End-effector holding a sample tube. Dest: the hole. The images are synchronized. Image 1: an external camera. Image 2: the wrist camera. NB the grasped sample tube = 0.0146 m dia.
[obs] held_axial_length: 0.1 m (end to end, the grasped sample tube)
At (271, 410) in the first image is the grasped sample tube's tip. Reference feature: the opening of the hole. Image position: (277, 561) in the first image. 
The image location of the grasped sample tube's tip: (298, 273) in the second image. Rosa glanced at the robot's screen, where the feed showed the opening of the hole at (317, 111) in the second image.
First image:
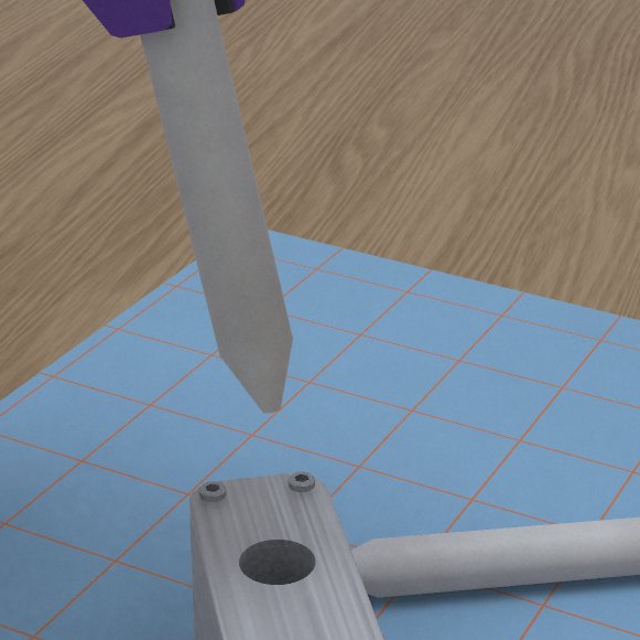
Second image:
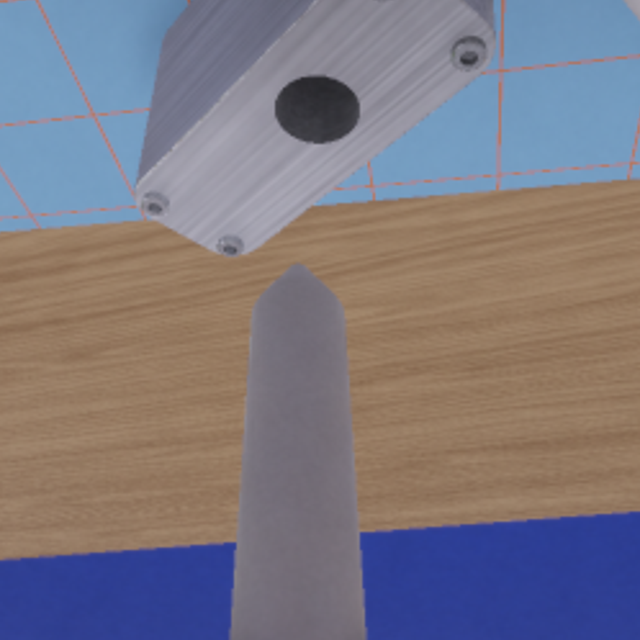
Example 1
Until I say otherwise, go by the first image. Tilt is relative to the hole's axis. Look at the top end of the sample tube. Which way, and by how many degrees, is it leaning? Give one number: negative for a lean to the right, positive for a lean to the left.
+13°
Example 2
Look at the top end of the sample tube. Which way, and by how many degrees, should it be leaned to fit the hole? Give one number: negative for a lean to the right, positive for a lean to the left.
-13°
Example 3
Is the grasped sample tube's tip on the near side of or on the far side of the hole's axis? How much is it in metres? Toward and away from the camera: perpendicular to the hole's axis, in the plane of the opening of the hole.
Near side, 0.001 m
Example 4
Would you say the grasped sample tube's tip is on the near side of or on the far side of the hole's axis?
Near side
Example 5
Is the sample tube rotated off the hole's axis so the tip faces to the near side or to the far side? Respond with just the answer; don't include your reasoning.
Near side
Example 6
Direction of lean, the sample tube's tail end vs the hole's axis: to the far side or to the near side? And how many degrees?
Far side, 15°
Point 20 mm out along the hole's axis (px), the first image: (276, 481)
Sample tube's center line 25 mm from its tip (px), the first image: (242, 287)
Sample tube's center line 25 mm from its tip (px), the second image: (298, 368)
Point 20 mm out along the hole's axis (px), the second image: (311, 193)
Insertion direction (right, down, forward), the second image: [0.06, -0.89, 0.45]
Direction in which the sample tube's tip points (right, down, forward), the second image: [0.00, -0.69, 0.72]
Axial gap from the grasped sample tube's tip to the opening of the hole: 0.037 m
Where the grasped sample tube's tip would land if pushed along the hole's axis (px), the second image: (309, 110)
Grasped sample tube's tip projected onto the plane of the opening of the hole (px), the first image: (273, 564)
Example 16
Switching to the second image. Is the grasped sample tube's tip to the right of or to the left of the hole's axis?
Left
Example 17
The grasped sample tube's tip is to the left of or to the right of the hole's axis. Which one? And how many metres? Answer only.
Left, 0.001 m
